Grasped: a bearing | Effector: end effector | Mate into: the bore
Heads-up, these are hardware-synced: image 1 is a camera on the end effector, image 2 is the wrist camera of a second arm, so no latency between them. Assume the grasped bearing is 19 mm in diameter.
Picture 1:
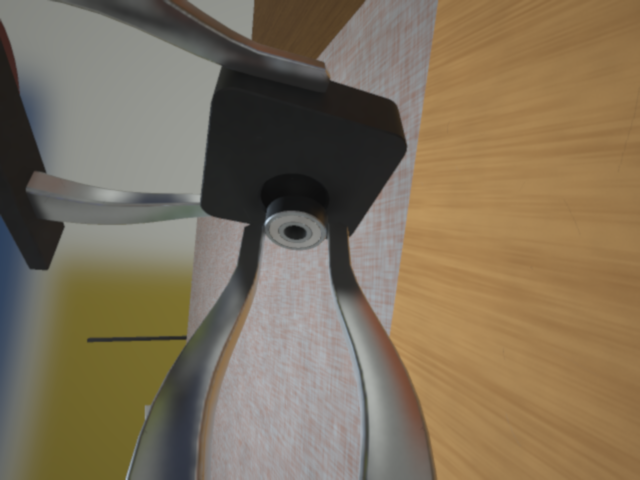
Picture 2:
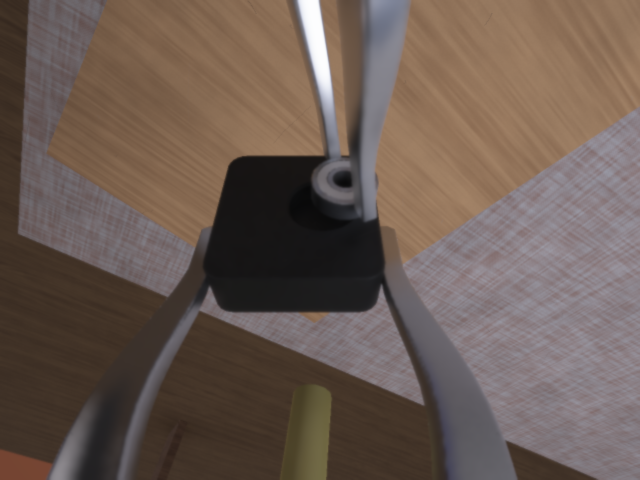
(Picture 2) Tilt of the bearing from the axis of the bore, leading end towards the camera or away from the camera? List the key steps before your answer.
Leading end at (343, 195)
10 mm back along its center line: (346, 169)
If it were straight, that would be at (345, 167)
The difference has a component of 1.5 px towards the camera
At about 2.28 px/mm, that's 1.5 / 2.28 = 0.7 mm
Its tail end leans asin(0.7 / 10) = 4° that way, so its leading end points away from the camera
Final answer: away
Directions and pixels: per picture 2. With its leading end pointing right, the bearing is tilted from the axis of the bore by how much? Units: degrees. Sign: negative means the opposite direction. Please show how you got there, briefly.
Leading end at (343, 195)
10 mm back along its center line: (346, 169)
If it were straight, that would be at (345, 167)
The difference has a component of 0.9 px right
At about 3.65 px/mm, that's 0.9 / 3.65 = 0.2 mm
Its tail end leans asin(0.2 / 10) = 1° that way, so its leading end points left
Final answer: -1
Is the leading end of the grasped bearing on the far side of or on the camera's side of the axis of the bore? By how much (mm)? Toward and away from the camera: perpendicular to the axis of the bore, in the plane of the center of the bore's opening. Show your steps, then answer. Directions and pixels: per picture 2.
Picture 2: leading end at (343, 195), bore at (322, 203)
Picture 1: leading end at (297, 216), bore at (293, 200)
Let g be the gap along the axis, d the offset away from picture 2's camera, and s the offset to the right in picture 2
s ≈ 5.9 mm
In picture 2 it looks 2.6 mm out along the axis: 0.73 g + 0.69 d - 0.03 s = 2.6
In picture 1 it looks 1.3 mm across the axis (right is positive): 0.96 d - 0.28 s = 1.3
Solving: g = 0.9 mm, d = 3.1 mm
Final answer: far side, 3.1 mm
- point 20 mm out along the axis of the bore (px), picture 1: (291, 254)
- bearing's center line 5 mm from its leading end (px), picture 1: (295, 229)
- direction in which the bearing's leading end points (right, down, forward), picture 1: [0.06, -0.80, 0.60]
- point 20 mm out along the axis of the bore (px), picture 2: (323, 145)
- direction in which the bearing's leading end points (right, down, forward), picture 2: [-0.02, 0.61, 0.80]
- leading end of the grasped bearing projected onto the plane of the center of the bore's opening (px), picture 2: (343, 197)
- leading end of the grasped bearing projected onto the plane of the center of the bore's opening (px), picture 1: (297, 214)
